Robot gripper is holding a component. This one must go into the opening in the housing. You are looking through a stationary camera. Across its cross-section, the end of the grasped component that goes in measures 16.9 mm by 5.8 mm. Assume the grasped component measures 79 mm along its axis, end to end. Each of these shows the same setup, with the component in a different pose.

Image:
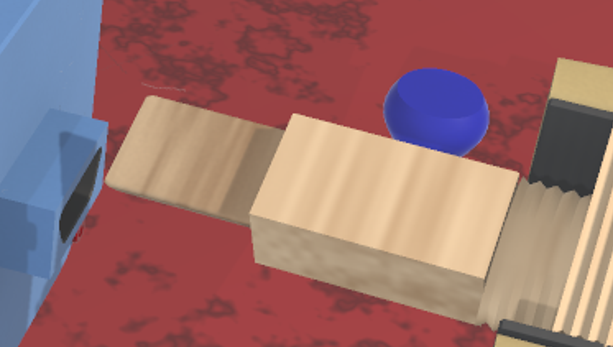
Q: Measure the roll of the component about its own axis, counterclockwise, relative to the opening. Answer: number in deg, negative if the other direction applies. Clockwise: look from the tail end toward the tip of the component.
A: 21
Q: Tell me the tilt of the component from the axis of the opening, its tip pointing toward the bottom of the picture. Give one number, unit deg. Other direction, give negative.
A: -1
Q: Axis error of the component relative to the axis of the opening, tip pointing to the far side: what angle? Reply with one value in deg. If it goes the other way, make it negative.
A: 7
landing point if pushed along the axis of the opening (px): [84, 136]

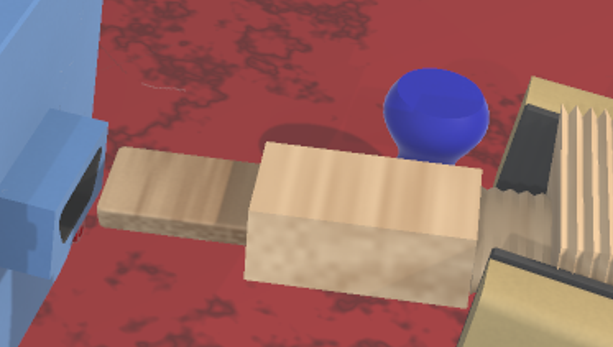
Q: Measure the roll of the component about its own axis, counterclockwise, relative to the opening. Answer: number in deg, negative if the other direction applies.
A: 0
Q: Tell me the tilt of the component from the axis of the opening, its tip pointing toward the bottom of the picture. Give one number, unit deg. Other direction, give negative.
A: 7
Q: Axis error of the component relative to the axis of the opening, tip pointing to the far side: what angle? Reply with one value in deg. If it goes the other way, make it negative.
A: -2
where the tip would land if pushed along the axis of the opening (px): [91, 186]

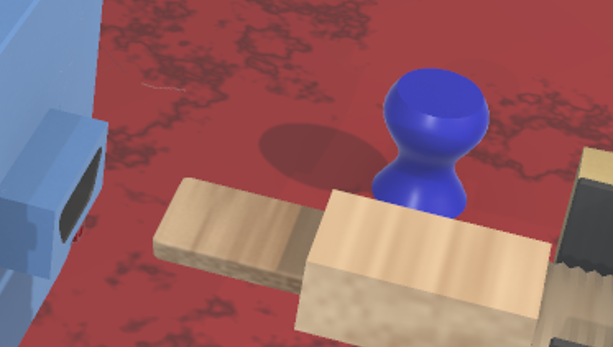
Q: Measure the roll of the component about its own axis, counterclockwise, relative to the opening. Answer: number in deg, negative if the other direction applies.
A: 0
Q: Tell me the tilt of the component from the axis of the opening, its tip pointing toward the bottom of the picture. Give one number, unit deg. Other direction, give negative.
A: 0
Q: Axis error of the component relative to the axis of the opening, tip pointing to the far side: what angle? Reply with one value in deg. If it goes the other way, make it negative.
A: 0
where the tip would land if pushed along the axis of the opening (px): [79, 199]

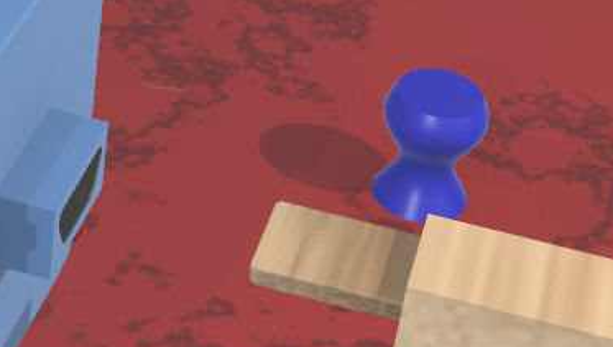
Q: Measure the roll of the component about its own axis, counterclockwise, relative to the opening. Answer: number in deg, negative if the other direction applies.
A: 0
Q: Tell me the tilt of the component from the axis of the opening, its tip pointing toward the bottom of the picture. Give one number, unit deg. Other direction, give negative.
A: 0
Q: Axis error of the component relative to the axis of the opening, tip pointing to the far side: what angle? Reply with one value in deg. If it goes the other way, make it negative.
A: 0
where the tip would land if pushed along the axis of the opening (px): [79, 199]

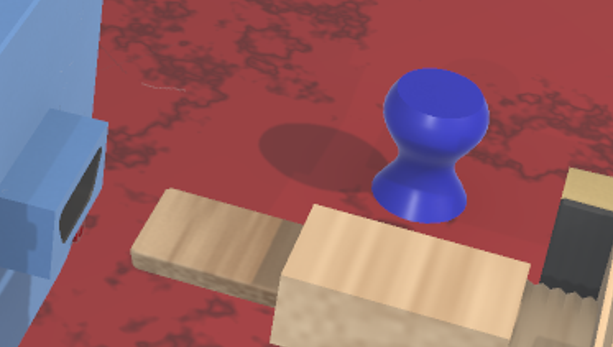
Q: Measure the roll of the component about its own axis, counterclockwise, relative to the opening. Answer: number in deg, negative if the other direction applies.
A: 0
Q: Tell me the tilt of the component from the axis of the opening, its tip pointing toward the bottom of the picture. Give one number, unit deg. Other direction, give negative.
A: -2
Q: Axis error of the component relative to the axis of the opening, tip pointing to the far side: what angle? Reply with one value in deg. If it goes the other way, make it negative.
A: 2
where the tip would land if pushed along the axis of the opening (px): [78, 213]

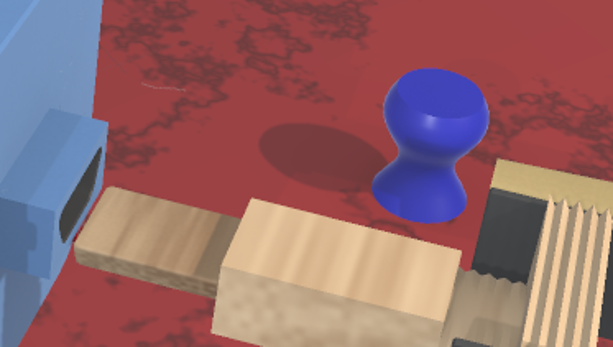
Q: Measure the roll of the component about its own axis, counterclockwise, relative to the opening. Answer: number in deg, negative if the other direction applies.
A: -1
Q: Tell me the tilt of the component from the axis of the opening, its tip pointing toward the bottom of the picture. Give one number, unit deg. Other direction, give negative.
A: 0
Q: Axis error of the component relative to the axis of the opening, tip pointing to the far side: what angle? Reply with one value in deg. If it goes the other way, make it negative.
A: 0
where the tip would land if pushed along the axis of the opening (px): [84, 227]

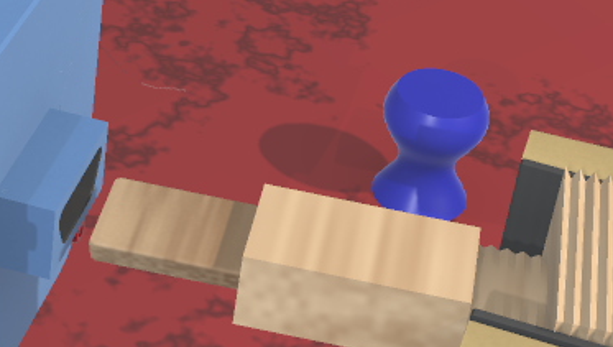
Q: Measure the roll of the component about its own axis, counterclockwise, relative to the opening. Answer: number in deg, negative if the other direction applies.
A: 0
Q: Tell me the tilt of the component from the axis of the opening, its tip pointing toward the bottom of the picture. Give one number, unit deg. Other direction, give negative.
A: 3
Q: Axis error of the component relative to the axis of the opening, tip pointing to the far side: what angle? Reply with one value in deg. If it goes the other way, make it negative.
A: -3
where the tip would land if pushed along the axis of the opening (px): [78, 216]

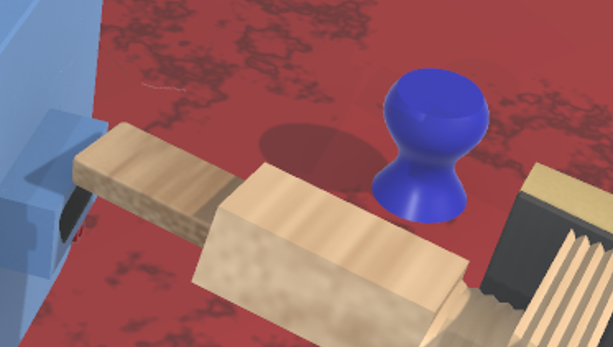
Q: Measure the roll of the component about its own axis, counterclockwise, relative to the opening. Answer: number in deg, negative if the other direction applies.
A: -11
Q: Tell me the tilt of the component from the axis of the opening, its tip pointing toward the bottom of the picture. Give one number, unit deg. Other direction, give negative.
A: -12
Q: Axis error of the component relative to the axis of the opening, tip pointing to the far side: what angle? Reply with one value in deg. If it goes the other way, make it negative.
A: 4
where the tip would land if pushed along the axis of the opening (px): [85, 151]
